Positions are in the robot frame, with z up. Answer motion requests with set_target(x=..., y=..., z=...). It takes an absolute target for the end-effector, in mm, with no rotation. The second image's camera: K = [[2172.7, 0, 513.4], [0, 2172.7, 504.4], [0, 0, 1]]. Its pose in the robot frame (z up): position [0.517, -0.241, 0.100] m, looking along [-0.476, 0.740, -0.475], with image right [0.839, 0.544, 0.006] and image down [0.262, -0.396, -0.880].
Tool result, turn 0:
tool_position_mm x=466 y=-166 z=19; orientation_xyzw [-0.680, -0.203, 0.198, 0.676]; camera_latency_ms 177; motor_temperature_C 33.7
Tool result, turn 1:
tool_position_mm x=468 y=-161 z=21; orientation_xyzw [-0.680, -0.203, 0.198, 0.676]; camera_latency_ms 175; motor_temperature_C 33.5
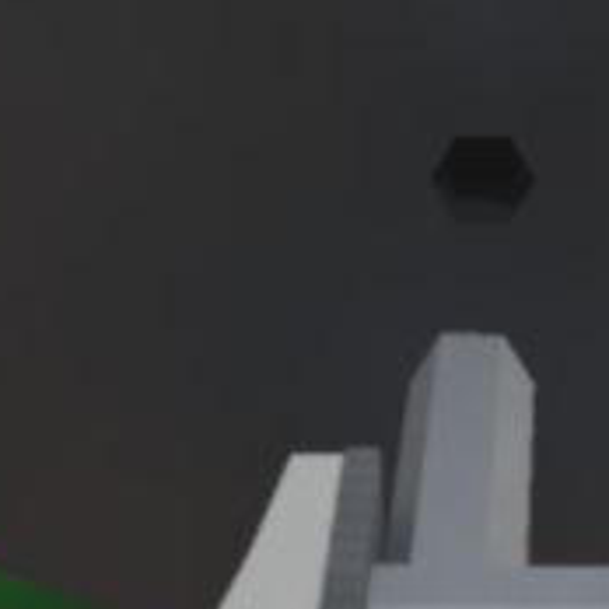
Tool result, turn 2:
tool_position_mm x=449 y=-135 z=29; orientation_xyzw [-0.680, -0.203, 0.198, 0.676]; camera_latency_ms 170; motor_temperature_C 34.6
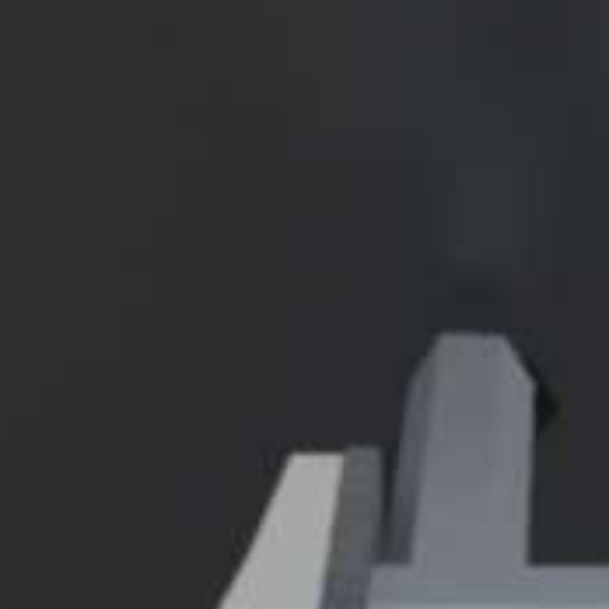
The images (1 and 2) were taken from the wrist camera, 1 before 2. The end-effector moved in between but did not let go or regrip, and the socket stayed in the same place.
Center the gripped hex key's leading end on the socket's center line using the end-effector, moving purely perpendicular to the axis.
set_target(x=451, y=-134, z=23)

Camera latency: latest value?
170 ms
